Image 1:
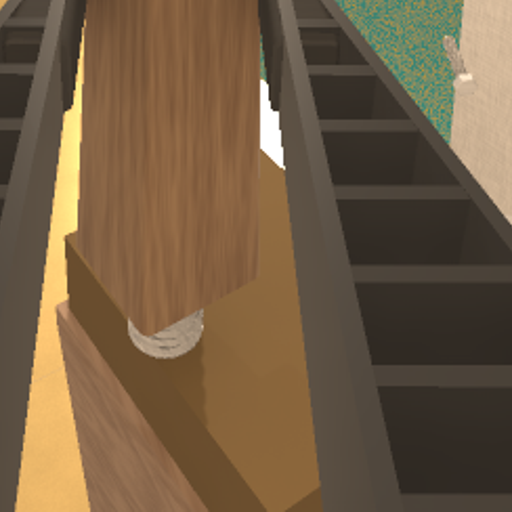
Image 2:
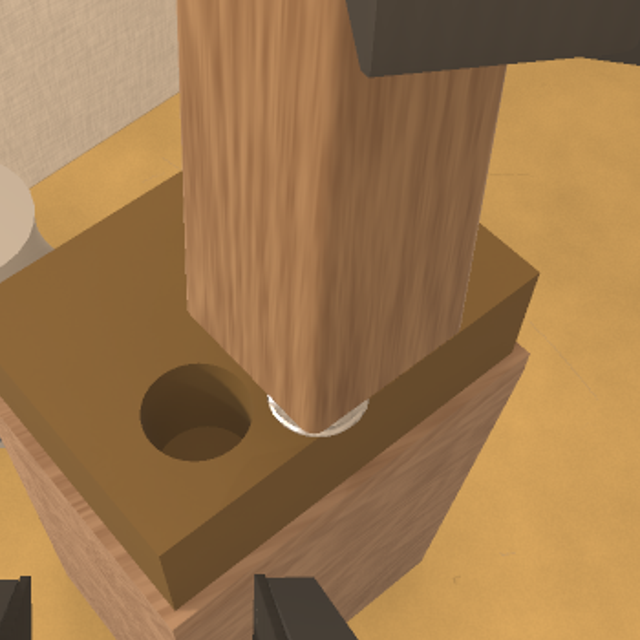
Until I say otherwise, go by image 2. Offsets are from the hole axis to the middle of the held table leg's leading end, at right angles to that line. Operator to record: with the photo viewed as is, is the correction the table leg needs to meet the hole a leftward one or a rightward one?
Leftward
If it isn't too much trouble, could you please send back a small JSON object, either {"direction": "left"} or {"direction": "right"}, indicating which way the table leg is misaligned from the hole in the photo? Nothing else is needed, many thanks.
{"direction": "right"}
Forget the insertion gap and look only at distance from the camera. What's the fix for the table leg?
Move it toward the camera.
